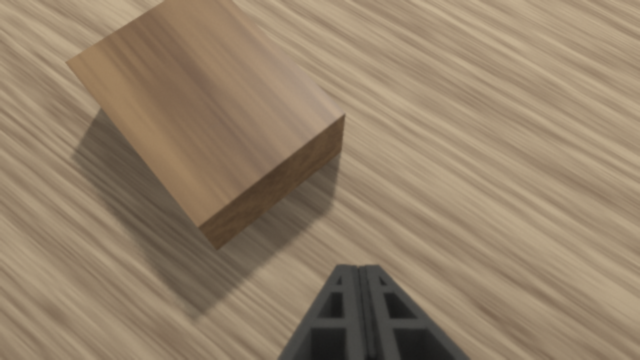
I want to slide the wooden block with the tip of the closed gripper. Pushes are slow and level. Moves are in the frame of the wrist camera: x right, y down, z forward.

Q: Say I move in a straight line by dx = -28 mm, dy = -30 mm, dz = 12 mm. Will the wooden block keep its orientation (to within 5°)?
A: Yes

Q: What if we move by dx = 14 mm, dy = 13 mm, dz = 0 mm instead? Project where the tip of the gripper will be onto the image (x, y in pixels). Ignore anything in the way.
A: (412, 322)

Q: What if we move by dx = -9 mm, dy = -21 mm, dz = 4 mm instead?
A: (321, 189)

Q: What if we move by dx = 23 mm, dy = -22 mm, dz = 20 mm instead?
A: (429, 186)

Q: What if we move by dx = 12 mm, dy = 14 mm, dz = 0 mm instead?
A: (404, 327)

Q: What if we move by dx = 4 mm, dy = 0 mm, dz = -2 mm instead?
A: (372, 273)

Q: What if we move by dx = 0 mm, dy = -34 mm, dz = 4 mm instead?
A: (356, 142)

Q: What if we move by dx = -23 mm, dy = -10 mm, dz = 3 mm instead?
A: (269, 230)
